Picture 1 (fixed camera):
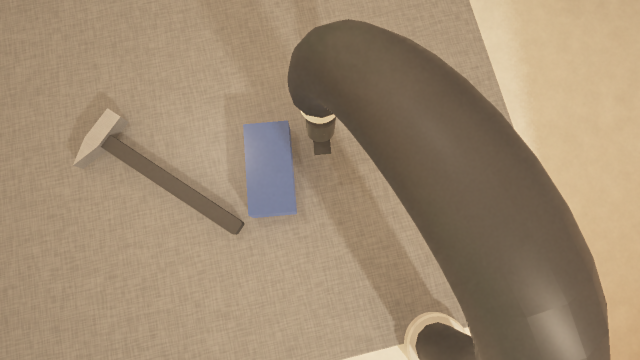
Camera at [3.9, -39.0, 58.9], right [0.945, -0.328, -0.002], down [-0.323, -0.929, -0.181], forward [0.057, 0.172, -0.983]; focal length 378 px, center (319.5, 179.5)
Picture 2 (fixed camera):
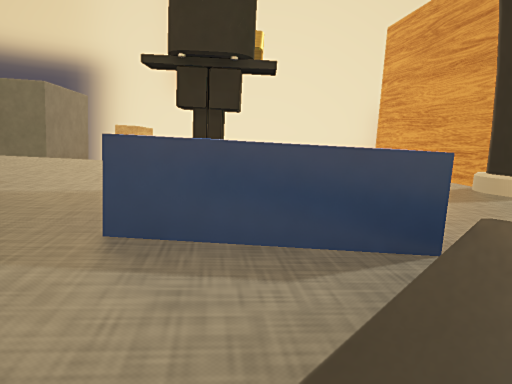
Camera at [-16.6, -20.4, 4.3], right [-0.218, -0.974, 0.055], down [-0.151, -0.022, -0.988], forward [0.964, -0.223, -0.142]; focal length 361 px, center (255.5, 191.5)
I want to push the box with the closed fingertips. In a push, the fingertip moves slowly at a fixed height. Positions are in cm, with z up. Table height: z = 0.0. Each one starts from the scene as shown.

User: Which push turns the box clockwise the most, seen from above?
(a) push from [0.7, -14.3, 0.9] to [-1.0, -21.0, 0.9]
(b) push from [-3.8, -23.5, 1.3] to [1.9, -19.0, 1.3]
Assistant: (b)
